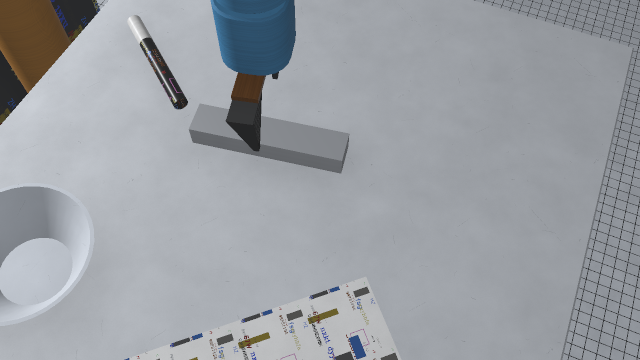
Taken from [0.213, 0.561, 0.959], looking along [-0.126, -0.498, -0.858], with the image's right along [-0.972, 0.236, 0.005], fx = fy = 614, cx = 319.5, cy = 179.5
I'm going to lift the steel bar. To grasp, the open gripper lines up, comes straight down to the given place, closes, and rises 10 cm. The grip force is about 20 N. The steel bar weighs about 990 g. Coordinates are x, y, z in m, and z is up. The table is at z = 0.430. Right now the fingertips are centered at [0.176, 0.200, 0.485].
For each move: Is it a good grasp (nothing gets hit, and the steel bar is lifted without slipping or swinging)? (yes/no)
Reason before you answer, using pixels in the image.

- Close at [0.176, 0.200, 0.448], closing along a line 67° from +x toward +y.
Open fingertips: [260, 167] and [276, 102]
Their height above the table: 0.018 m
Way in: clear.
The fingers overlap it by 0.006 m from their tips.
Width at the pads: 0.033 m
Once gripped, the pads press on it about 5° from head-on.
Weight: about 990 g
Center of mass: [269, 138], 0.000 m horizontally from the middle of where it's gripped
The pads can hold that.
Answer: yes
